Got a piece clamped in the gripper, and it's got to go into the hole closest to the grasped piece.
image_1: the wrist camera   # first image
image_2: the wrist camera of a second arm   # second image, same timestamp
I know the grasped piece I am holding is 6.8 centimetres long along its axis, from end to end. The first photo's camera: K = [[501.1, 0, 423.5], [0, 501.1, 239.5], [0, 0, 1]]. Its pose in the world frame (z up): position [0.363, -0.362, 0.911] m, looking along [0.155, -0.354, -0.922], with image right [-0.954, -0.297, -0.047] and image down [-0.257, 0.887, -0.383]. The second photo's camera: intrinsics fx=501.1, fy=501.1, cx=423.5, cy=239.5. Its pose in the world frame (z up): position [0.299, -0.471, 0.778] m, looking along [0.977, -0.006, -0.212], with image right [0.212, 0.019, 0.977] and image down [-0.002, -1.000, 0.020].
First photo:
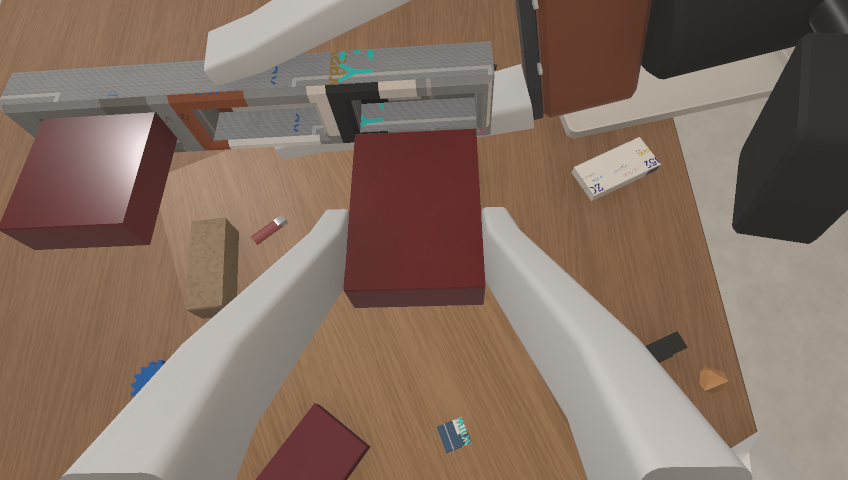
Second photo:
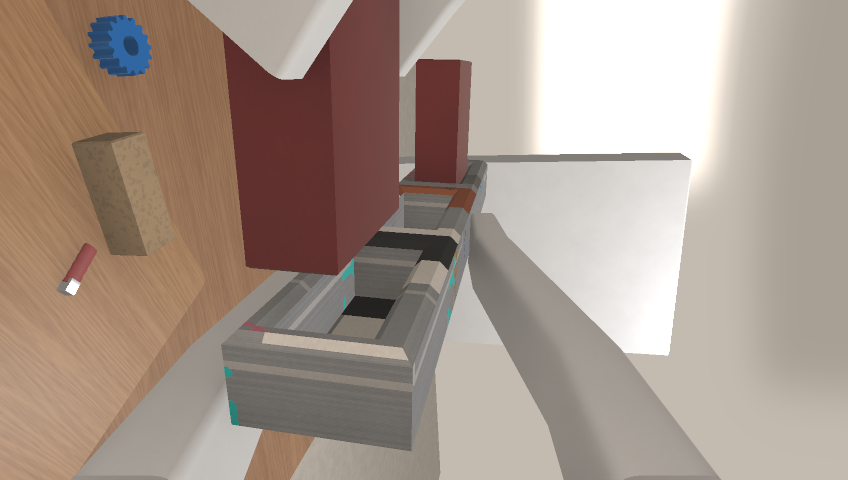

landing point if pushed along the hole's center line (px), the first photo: (416, 125)
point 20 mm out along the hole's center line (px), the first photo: (416, 156)
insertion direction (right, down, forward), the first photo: [-0.01, -0.90, 0.45]
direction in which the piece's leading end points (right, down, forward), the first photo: [0.00, -0.90, 0.44]
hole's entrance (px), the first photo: (416, 117)
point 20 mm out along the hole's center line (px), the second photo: (358, 192)
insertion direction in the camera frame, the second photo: [-0.02, 0.95, 0.32]
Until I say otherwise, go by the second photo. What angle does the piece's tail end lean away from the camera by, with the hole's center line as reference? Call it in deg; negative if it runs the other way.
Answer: 0.6
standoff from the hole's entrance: 9.8 mm
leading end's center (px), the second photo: (336, 234)
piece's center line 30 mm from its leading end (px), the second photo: (331, 99)
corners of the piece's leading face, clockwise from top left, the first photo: (356, 134), (474, 128), (474, 154), (364, 159)
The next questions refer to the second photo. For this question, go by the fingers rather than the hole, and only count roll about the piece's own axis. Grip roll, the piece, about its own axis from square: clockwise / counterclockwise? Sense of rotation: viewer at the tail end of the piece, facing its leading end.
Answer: counterclockwise
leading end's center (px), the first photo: (417, 144)
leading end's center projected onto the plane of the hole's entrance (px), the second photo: (338, 273)
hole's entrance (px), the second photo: (360, 275)
